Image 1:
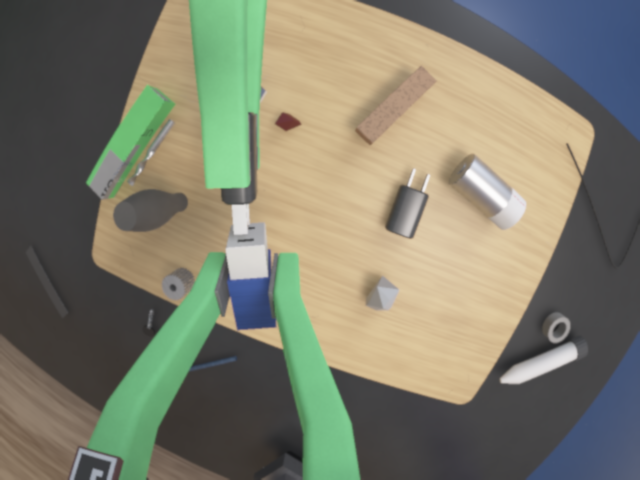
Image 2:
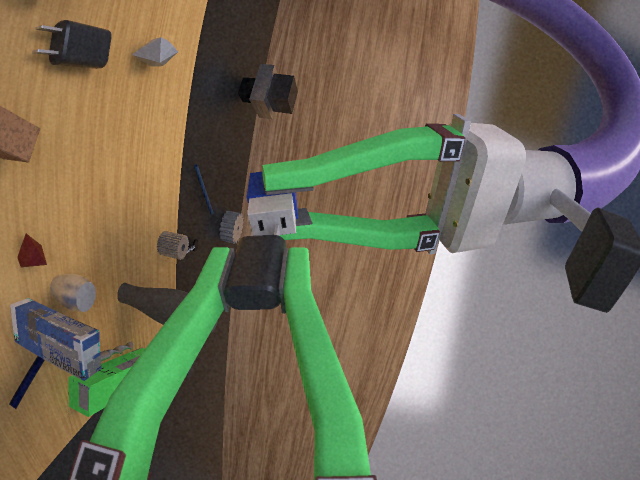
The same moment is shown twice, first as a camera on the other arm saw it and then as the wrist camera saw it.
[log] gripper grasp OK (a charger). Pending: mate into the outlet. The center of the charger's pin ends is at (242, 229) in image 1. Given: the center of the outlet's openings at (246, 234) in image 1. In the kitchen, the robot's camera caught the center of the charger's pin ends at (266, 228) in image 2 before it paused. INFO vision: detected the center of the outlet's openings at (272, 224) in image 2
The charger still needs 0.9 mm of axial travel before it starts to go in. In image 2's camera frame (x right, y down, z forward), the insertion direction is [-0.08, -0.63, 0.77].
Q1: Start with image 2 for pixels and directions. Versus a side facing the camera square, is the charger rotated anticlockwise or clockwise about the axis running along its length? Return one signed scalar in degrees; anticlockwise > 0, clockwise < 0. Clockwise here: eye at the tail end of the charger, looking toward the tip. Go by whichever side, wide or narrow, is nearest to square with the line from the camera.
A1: 19

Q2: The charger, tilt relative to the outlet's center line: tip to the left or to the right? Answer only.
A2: right

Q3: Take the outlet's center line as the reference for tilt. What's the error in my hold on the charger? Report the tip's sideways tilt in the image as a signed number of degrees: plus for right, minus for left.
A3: 6°

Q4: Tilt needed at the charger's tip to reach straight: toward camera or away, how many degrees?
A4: Toward, 2°

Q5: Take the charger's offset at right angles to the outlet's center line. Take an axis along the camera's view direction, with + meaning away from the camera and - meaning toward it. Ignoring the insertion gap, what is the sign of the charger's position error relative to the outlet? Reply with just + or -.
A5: +

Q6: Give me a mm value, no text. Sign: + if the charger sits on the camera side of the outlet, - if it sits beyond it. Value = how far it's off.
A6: -2.8

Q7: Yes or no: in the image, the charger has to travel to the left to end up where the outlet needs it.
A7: No

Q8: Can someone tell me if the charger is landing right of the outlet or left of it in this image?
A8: It's landing left of it.

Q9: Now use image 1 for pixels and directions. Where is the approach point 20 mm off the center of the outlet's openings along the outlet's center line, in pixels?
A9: (241, 193)

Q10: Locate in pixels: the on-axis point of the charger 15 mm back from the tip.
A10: (240, 199)

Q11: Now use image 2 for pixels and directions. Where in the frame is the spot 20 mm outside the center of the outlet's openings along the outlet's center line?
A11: (271, 247)

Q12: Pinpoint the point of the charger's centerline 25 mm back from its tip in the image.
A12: (260, 257)

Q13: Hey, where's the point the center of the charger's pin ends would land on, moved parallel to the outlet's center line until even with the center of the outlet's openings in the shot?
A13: (266, 227)

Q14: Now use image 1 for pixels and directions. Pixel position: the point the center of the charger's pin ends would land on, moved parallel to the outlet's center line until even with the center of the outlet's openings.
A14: (242, 231)

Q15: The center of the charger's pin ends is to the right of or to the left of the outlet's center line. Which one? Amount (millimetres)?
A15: 1.7 mm left

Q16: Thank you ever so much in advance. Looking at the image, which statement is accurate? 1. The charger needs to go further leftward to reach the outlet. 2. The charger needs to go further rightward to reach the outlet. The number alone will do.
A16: 2
